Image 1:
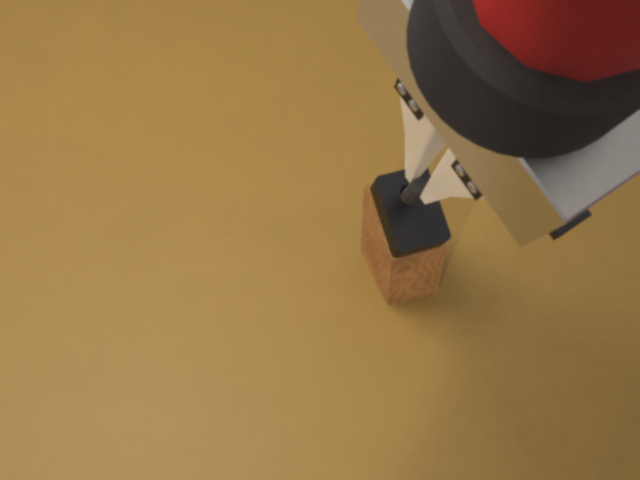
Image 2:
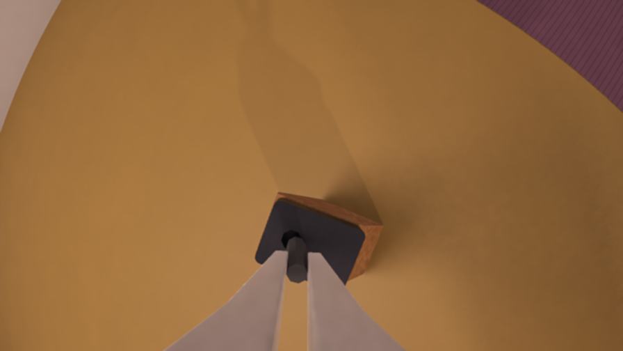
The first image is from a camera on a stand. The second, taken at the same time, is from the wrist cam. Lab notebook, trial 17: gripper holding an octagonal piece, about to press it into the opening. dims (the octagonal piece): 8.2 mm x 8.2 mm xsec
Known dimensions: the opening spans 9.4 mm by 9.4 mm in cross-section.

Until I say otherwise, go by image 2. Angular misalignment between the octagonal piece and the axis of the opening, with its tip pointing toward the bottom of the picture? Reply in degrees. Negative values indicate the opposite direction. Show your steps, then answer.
Tip at [296, 245]
30 mm back along its center line: [297, 273]
If it were straight, that would be at [294, 263]
The difference has a component of 10.0 px toward the bottom of the picture
At about 2.4 px/mm, that's 10.0 / 2.4 = 4.2 mm
Its back end leans asin(4.2 / 30) = 8° that way, so its tip points toward the top of the picture
Answer: -8

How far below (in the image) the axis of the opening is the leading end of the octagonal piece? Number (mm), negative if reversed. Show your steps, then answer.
Tip at [296, 245], opening at [291, 240]
Gap along the axis ≈ 0.8 mm
Pushed straight in, it lands at [296, 245]
Its miss has a component of 4.8 px toward the bottom of the picture
Scale that way ≈ 2.03 px/mm
Offset = 4.8 / 2.03 = 2.4 mm
Answer: 2.4
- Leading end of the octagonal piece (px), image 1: [408, 197]
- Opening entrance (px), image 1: [408, 192]
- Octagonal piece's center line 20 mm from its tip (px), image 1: [414, 189]
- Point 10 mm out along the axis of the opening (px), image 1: [413, 186]
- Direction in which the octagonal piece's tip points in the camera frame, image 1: [-0.05, 0.14, 0.99]
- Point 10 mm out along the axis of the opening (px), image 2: [290, 245]
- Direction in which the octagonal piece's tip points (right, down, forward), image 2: [-0.06, -0.18, 0.98]
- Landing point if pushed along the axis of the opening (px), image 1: [407, 197]

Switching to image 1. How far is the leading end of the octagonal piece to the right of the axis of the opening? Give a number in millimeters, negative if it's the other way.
-0.5

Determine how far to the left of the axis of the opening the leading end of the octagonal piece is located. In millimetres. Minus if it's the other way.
0.5
